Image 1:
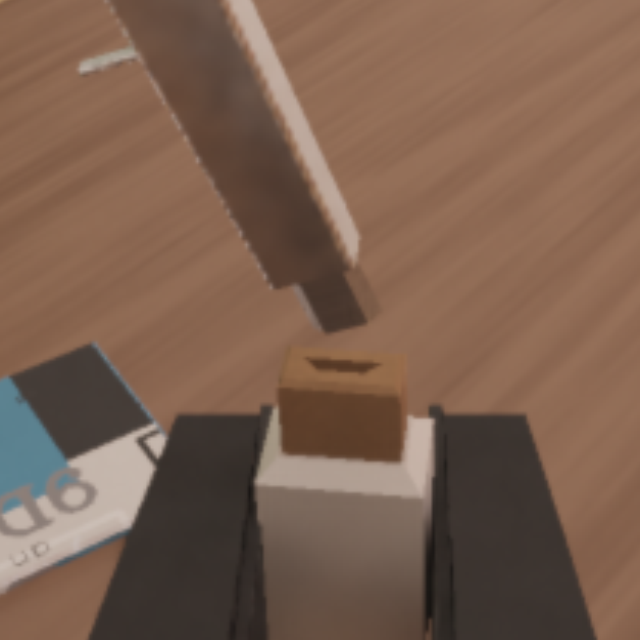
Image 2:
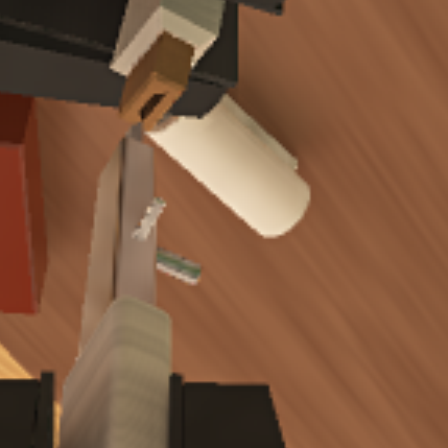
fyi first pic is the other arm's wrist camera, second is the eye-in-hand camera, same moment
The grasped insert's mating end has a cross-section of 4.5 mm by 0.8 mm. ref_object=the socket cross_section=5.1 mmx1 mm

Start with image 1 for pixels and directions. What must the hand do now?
Swing the grasped insert's back end 20.0 degrees right and 2.7 degrees toward the camera, pivoting on its tip. Twist it 2.9 degrees clockwise, as seen from its back end. Shift the grasped insert 1.3 mm away from the camera. Then slide it straight in.
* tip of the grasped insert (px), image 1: (347, 325)
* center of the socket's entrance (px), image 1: (342, 365)
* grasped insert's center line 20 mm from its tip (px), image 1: (211, 60)
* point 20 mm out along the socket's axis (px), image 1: (330, 100)
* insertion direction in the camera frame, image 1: [0.02, 0.86, 0.51]
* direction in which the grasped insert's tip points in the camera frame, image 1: [0.36, 0.81, 0.45]
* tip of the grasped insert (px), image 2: (128, 137)
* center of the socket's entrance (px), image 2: (150, 105)
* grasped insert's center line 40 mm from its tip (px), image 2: (113, 407)
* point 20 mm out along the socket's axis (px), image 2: (110, 268)
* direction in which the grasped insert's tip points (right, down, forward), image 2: [-0.01, -0.37, 0.93]
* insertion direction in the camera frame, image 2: [0.16, -0.63, 0.76]
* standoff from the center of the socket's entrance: 4.5 mm
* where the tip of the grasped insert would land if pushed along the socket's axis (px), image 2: (136, 103)
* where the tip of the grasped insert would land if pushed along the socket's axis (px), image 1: (349, 380)

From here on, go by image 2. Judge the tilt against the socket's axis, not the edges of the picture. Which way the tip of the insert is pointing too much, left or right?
It points too much to the left.
